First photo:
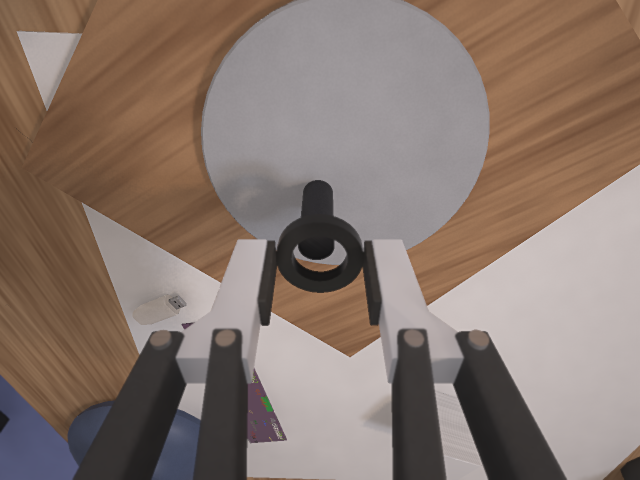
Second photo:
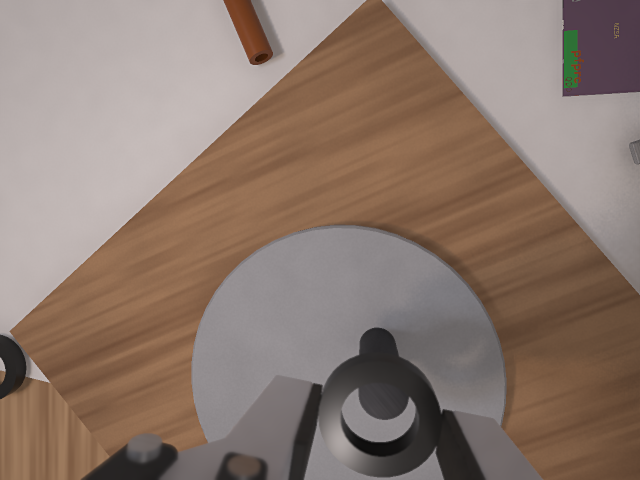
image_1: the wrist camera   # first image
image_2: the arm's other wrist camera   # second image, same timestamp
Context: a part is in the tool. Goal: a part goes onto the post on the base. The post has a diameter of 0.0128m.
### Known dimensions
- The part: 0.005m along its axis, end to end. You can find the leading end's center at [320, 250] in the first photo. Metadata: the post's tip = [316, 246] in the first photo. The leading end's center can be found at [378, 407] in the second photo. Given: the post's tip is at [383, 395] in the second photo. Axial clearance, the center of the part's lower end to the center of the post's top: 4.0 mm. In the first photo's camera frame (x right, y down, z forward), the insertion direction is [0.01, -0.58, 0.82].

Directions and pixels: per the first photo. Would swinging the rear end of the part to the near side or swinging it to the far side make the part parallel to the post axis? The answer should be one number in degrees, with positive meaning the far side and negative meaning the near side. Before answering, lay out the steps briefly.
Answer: If it were straight, the part would be seen about 38° from end-on
It's seen about 36° from end-on
Its rear end leans 38 - 36 = 2° to the near side, so its leading end points to the far side
=> 2
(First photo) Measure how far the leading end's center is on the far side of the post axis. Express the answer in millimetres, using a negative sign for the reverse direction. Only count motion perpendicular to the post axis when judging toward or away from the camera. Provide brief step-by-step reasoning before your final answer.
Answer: The first photo: leading end at [320, 250], post at [316, 246]
The second photo: leading end at [378, 407], post at [383, 395]
Let g be the gap along the axis, d the offset away from the first photo's camera, and s the offset to the right in the first photo
s ≈ 1.3 mm
In the first photo it looks 1.4 mm out along the axis: 0.61 g + 0.79 d - 0.01 s = 1.4
In the second photo it looks 2.6 mm out along the axis: 0.44 g - 0.86 d - 0.26 s = 2.6
Solving: g = 4.1 mm, d = -1.3 mm
=> -1.3
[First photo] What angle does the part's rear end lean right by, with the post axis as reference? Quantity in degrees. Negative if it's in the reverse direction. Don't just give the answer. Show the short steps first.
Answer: Leading end at [320, 250]
10 mm back along its center line: [319, 268]
If it were straight, that would be at [319, 269]
The difference has a component of 0.5 px left
At about 3.18 px/mm, that's 0.5 / 3.18 = 0.2 mm
Its rear end leans asin(0.2 / 10) = 1° that way, so its leading end points right
=> -1
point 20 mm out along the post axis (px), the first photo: [314, 286]
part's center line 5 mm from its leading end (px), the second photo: [379, 419]
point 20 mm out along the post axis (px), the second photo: [389, 442]
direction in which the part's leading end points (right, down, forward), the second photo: [0.10, -0.09, 0.99]
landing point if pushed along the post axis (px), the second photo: [377, 399]
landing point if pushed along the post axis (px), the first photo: [320, 243]
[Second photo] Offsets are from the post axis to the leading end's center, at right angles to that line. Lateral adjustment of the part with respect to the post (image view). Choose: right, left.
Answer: Right
